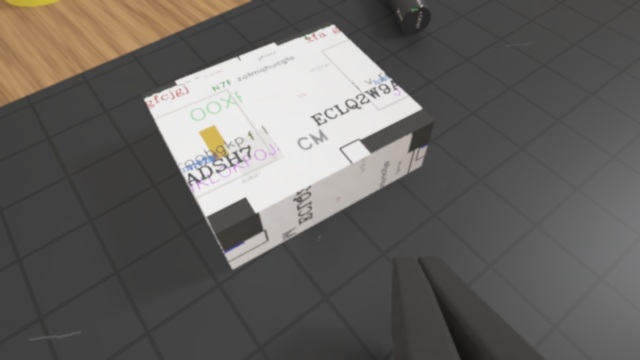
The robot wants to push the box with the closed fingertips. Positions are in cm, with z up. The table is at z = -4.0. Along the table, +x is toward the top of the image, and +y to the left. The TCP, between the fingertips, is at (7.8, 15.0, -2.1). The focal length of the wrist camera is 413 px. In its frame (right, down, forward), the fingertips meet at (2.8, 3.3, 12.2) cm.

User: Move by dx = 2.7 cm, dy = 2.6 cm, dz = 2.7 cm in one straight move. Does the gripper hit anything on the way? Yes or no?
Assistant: No
